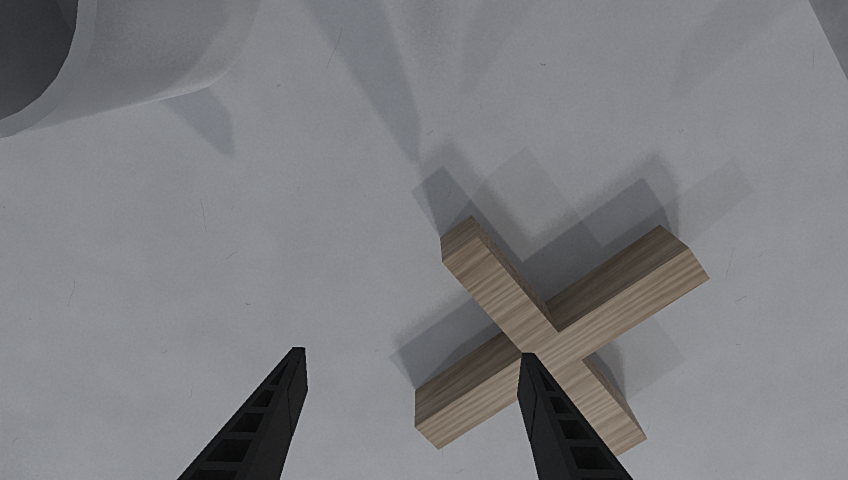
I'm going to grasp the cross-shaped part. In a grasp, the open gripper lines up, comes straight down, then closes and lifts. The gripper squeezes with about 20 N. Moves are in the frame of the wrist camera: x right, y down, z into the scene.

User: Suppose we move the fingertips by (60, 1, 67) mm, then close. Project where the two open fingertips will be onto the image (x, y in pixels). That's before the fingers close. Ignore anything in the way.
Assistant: (475, 333) and (624, 337)

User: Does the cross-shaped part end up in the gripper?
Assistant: Yes.
